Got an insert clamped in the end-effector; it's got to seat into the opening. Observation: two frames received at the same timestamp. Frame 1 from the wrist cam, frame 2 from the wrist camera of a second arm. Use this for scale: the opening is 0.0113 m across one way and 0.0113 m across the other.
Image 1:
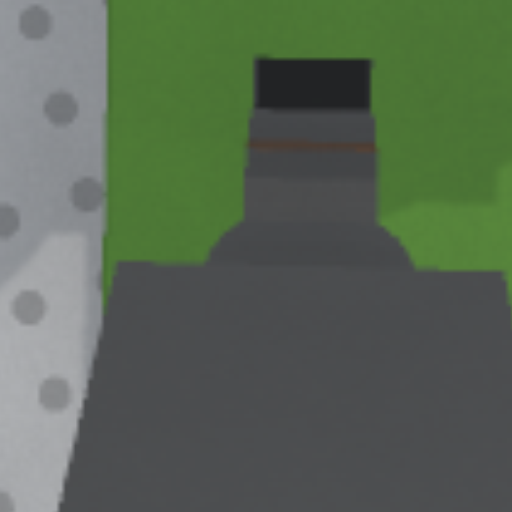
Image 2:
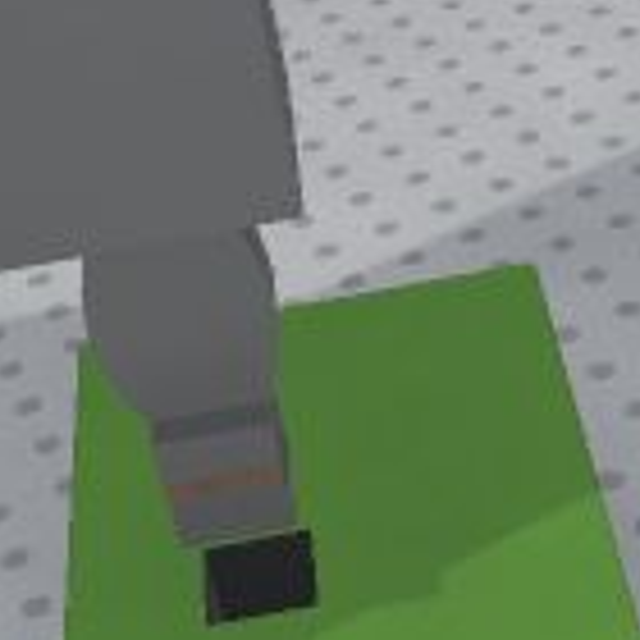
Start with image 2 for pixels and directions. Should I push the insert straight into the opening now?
Yes. It's lined up and straight, so guide it straight in.
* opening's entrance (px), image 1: (312, 118)
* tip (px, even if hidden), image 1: (311, 170)
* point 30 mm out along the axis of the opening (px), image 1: (309, 294)
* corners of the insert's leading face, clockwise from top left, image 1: (254, 109), (370, 112), (368, 231), (252, 228)
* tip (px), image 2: (238, 501)
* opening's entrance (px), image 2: (259, 576)
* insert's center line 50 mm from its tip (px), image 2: (108, 42)
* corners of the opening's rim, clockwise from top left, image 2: (202, 549), (311, 528), (318, 605), (205, 626)
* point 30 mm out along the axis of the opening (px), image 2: (192, 340)
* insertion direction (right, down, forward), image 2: [0.12, 0.77, 0.63]
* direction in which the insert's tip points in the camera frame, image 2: [0.12, 0.77, 0.63]
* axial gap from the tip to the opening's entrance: 0.010 m
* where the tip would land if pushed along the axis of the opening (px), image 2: (259, 576)
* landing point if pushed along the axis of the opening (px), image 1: (312, 118)
